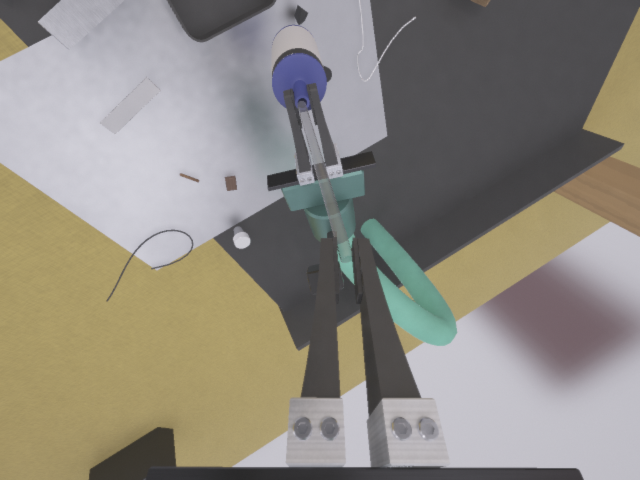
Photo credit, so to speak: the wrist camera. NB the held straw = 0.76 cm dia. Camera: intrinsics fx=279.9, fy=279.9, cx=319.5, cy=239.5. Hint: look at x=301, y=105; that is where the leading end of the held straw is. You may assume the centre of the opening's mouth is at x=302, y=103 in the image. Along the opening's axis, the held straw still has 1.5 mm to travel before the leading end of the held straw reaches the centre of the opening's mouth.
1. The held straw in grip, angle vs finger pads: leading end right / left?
left

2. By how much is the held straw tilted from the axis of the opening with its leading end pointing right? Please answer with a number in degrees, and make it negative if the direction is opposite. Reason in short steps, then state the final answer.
Leading end at x=301, y=105
50 mm back along its center line: x=311, y=139
If it were straight, that would be at x=306, y=136
The difference has a component of 5.1 px right
At about 1.31 px/mm, that's 5.1 / 1.31 = 3.9 mm
Its tail end leans asin(3.9 / 50) = 4° that way, so its leading end points left
Final answer: -4

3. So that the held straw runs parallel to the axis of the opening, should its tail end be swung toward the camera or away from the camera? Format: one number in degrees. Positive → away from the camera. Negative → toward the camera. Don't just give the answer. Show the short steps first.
Leading end at x=301, y=105
50 mm back along its center line: x=311, y=139
If it were straight, that would be at x=306, y=136
The difference has a component of 3.4 px away from the camera
At about 1.19 px/mm, that's 3.4 / 1.19 = 2.9 mm
Its tail end leans asin(2.9 / 50) = 3° that way, so its leading end points toward the camera
Final answer: -3

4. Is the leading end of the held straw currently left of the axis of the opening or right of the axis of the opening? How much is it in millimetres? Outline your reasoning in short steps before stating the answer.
Leading end at x=301, y=105, opening at x=302, y=103
Gap along the axis ≈ 1.5 mm
Pushed straight in, it lands at x=301, y=104
Its miss has a component of 1.1 px left
Scale that way ≈ 1.15 px/mm
Offset = 1.1 / 1.15 = 1.0 mm
Final answer: 1.0 mm left
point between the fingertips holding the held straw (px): x=344, y=242
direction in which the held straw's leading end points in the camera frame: [-0.19, -0.80, 0.57]
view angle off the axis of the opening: 26 degrees
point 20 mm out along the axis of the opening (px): x=304, y=114
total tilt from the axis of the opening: 6 degrees
